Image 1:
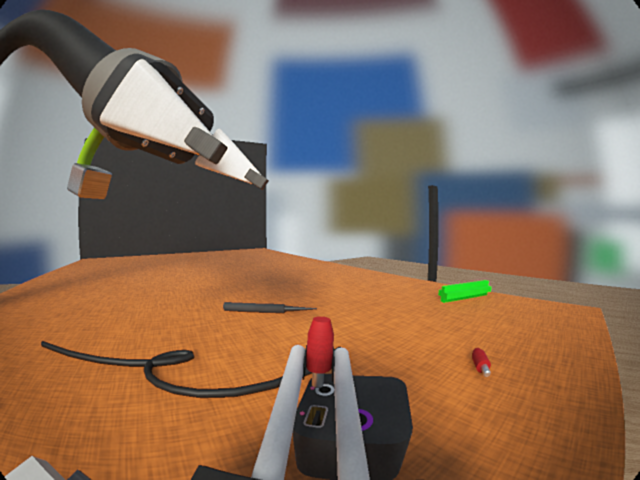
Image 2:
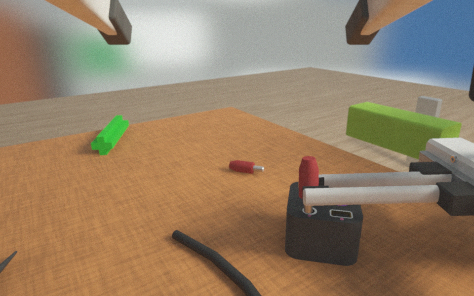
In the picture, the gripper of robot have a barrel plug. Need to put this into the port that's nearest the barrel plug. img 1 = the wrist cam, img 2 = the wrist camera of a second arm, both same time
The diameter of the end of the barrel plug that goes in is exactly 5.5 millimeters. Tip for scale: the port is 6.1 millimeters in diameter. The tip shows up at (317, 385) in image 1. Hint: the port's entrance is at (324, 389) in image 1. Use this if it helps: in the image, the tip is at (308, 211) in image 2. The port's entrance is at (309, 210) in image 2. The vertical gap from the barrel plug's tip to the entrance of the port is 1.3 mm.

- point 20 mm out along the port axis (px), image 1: (324, 355)
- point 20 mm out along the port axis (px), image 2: (311, 182)
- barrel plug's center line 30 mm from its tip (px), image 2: (308, 166)
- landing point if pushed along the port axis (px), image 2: (308, 213)
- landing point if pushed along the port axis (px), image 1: (317, 387)

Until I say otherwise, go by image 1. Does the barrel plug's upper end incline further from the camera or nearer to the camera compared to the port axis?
further

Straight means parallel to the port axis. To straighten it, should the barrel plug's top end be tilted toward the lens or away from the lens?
Toward the lens, 2.1 degrees.

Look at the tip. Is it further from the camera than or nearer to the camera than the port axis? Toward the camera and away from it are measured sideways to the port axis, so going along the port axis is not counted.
further

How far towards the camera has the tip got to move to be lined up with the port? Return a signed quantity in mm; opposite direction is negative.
1.7

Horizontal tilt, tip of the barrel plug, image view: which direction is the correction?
Right

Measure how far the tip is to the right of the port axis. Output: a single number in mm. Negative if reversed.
-3.4

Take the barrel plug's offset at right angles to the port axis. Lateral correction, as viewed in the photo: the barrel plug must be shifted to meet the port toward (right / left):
Right

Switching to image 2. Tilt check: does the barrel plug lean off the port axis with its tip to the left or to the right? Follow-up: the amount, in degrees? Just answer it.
right, 2.9°
